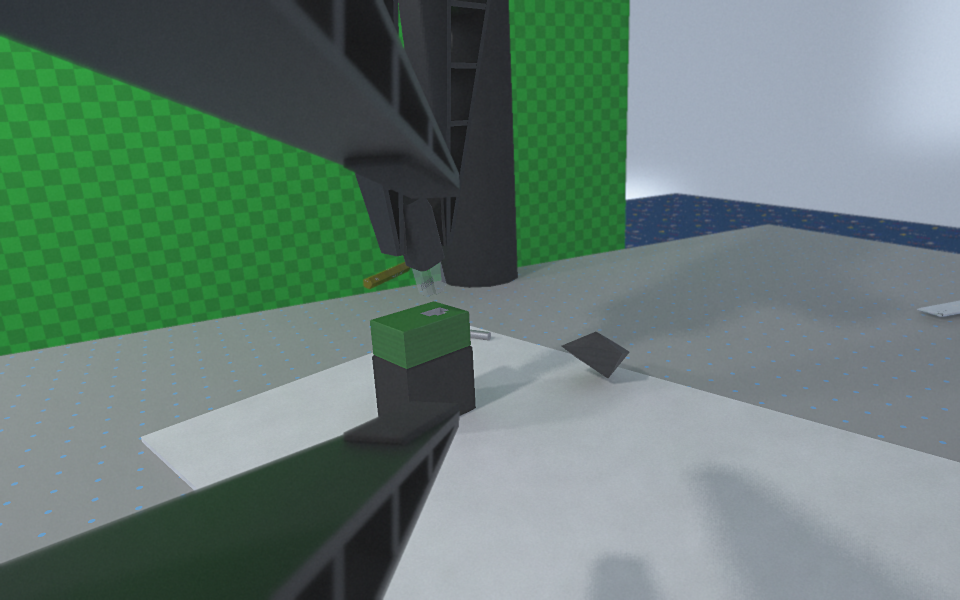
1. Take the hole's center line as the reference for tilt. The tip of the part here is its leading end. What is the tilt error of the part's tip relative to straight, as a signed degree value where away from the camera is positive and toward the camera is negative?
+16°

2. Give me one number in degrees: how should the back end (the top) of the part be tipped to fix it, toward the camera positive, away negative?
-16°

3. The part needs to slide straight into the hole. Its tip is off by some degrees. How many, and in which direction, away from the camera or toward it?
16 degrees, away from the camera.

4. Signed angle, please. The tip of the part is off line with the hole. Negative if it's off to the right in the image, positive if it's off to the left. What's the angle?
-10°

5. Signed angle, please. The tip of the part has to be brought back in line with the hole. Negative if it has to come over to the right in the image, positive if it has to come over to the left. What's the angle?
10°

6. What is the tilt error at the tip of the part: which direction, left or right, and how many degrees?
Right, 10°
